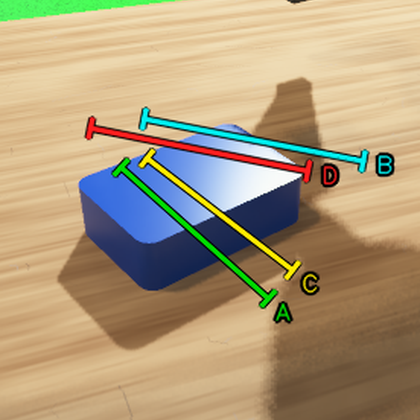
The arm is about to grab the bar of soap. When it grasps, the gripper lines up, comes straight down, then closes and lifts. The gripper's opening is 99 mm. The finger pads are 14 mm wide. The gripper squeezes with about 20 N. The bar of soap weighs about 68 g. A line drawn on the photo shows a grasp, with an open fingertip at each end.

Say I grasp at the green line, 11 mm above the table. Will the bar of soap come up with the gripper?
Yes.
